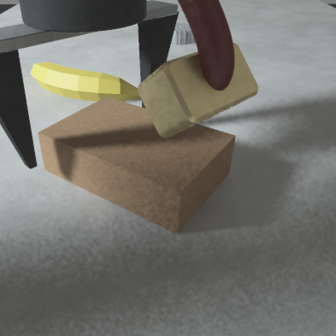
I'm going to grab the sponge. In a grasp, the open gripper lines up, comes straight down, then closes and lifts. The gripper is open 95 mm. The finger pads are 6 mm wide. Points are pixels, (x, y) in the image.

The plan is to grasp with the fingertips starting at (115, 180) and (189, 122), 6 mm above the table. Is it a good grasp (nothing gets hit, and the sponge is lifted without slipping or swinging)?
No.
